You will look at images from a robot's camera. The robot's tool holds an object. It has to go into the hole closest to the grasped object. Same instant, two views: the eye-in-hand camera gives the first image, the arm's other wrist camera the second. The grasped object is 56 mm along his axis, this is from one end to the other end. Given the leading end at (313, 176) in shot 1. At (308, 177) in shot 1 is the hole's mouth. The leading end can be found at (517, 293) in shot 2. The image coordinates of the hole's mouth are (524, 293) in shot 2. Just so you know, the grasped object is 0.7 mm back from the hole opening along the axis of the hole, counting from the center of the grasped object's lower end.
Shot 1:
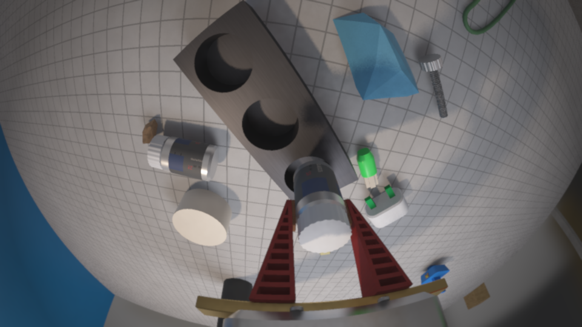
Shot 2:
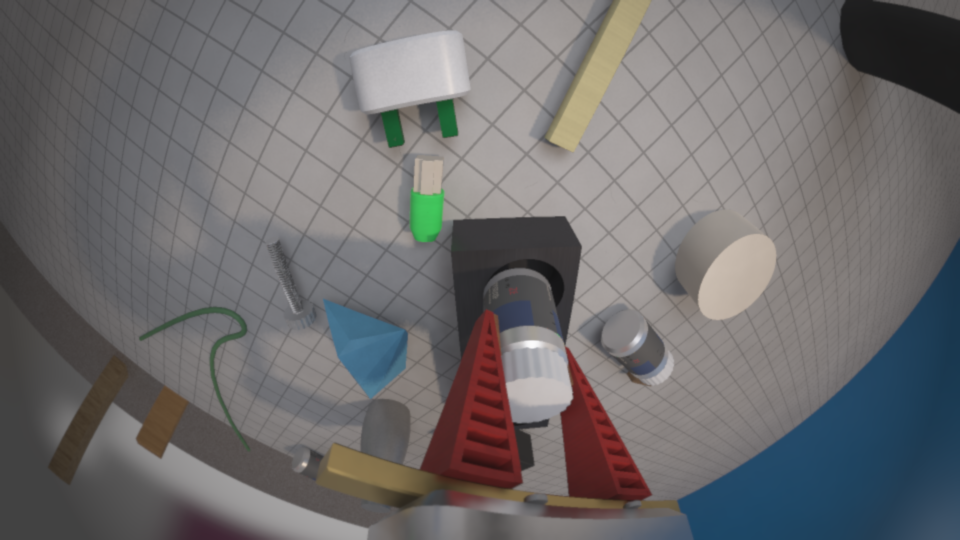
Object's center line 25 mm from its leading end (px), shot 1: (318, 199)
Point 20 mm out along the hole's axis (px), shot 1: (311, 196)
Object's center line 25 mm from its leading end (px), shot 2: (522, 334)
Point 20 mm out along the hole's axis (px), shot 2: (531, 323)
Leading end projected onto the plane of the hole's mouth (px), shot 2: (516, 292)
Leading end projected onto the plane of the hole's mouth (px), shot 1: (313, 176)
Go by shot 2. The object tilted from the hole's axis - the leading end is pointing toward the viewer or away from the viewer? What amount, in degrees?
1° toward
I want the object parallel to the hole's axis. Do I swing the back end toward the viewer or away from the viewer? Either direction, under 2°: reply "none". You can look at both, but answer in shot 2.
none
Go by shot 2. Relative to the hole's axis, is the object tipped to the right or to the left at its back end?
Left
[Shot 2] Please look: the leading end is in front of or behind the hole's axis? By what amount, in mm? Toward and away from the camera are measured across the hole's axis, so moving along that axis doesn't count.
1.5 mm in front
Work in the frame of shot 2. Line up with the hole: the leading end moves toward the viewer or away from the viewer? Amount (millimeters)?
1.5 mm away
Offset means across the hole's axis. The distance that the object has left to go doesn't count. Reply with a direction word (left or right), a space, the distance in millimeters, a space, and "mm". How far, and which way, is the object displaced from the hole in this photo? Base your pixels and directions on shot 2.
left 3.4 mm
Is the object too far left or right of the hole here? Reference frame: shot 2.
left
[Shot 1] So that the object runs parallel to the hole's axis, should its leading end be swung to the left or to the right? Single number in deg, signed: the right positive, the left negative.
1
